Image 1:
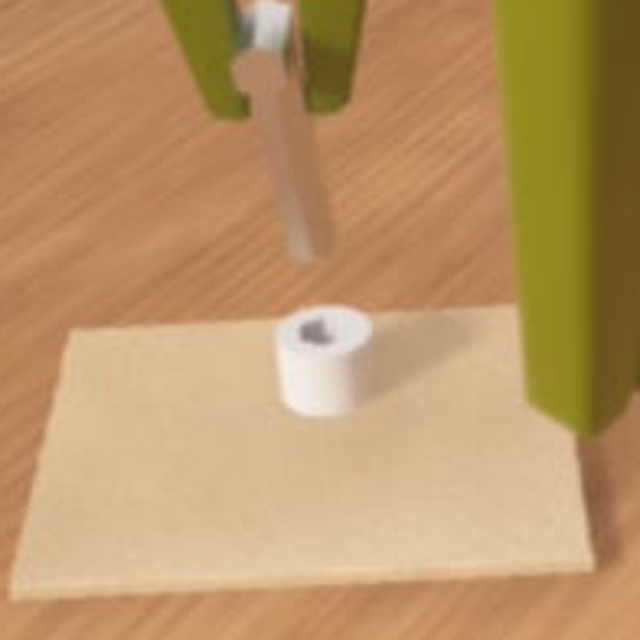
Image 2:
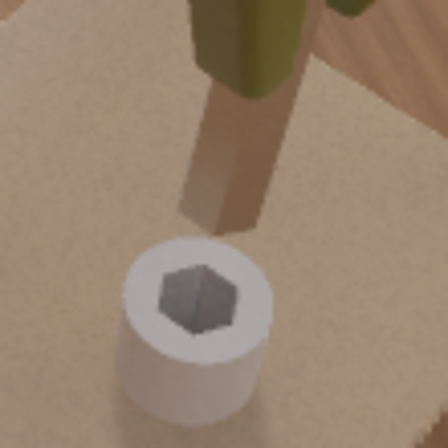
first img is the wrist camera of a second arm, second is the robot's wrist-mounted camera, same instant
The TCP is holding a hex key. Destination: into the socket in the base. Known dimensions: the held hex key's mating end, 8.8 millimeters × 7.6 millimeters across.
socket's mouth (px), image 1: (323, 331)
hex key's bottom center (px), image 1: (314, 250)
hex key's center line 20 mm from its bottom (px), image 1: (289, 138)
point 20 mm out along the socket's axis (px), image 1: (313, 224)
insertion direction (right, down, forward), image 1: [0.08, 0.84, 0.54]
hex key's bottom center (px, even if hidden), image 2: (218, 207)
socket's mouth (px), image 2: (198, 299)
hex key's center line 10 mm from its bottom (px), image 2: (238, 135)
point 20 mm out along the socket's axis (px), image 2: (223, 177)
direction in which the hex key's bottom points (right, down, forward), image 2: [-0.13, 0.74, 0.66]
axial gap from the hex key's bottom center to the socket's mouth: 15.2 mm
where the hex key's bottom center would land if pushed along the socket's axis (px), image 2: (199, 298)
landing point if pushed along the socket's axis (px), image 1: (322, 331)
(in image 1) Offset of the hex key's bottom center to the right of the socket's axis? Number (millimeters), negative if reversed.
-0.1
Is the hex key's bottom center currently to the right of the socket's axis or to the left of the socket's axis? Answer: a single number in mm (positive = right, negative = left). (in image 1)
-0.1
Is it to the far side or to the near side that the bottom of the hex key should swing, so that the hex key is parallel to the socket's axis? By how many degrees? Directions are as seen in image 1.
1 degree to the far side
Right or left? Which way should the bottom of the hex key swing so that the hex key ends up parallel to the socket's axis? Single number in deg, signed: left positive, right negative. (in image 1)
6
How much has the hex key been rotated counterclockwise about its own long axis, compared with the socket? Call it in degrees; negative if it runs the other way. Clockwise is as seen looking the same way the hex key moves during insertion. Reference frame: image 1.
-2
